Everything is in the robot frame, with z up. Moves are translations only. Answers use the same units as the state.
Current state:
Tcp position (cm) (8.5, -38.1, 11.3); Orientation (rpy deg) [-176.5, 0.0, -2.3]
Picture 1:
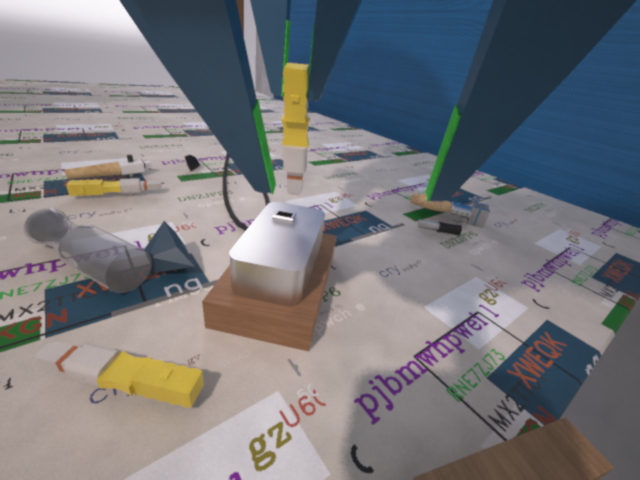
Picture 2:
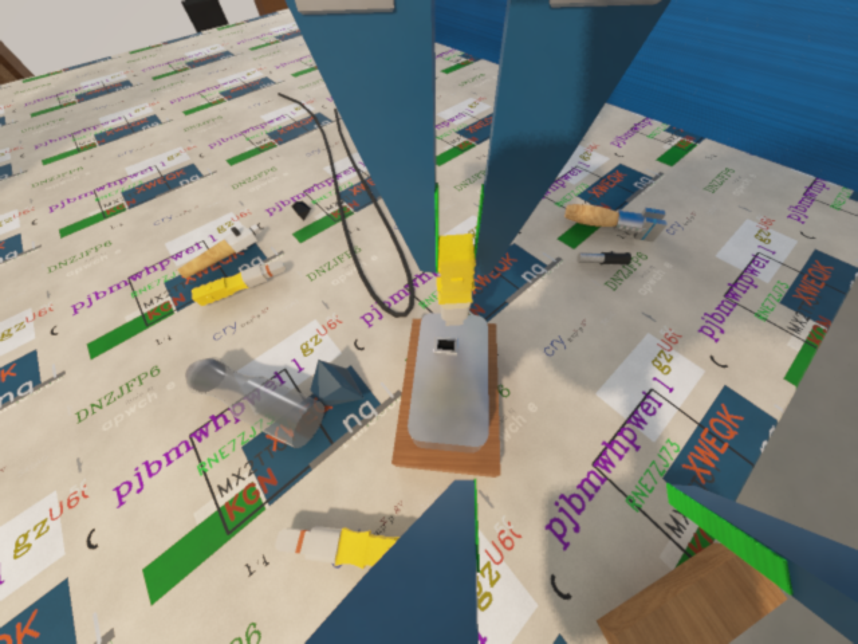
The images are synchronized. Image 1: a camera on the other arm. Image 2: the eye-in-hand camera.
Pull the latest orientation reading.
[-176.5, 0.0, -2.3]
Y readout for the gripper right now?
-38.1
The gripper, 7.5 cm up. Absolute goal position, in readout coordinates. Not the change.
(8.5, -38.1, 18.8)
